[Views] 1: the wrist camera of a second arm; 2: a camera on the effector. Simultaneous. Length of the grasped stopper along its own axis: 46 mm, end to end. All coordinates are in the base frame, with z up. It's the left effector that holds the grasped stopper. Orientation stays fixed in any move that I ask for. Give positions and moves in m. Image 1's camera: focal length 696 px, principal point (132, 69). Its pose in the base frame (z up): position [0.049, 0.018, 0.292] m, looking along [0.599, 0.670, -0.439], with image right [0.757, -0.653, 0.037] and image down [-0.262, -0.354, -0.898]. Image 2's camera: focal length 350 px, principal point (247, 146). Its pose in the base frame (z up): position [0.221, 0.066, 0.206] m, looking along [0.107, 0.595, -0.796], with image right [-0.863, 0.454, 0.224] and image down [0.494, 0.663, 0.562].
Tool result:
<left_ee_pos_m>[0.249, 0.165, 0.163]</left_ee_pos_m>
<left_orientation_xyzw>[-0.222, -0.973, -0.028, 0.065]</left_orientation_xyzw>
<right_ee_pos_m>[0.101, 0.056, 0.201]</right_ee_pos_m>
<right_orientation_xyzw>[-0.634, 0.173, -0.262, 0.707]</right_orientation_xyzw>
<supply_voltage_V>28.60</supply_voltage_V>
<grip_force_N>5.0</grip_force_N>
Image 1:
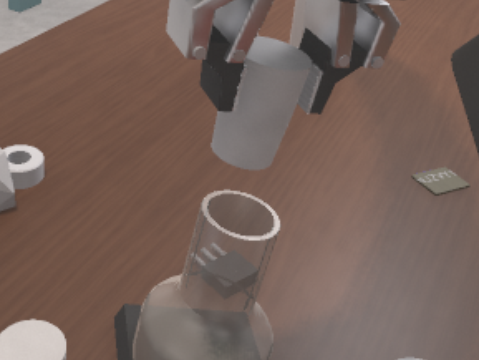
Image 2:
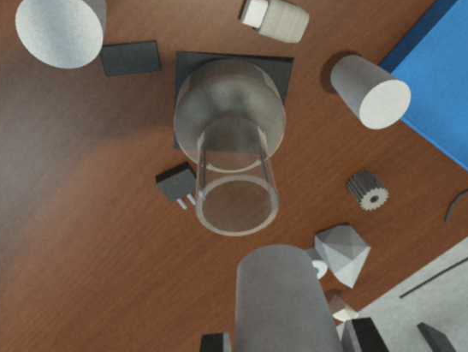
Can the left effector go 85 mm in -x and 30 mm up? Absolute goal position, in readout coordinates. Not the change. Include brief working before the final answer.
Now at [0.249, 0.165, 0.163]
Move by [-0.085, 0.000, 0.030]
x: 0.249 - 0.085 = 0.164
y: 0.165 + 0.000 = 0.165
z: 0.163 + 0.030 = 0.193
Answer: [0.164, 0.165, 0.193]
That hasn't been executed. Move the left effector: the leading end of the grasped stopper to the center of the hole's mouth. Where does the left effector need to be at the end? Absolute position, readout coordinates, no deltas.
[0.256, 0.167, 0.127]
